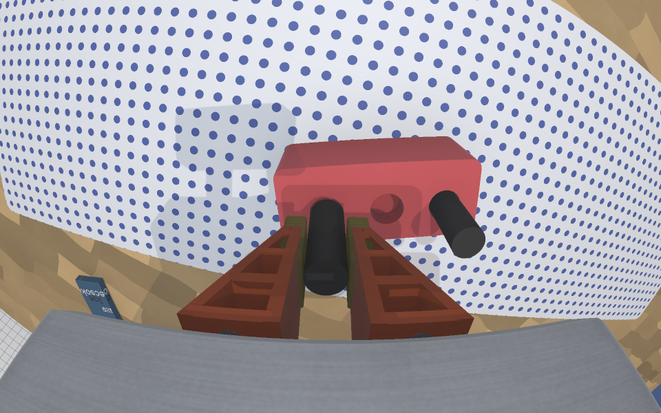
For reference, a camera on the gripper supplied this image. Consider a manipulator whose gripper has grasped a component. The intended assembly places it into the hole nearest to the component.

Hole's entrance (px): (326, 212)

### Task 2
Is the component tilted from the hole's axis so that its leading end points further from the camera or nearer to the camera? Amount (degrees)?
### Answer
0°
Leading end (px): (327, 214)
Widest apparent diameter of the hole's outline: 34 px
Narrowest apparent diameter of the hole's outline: 30 px
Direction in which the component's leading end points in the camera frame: [0.00, -0.45, 0.89]
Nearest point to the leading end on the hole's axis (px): (326, 221)

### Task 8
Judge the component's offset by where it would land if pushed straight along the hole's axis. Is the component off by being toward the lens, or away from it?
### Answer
Toward the lens, 3.5 mm.
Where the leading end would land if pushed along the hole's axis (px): (327, 205)
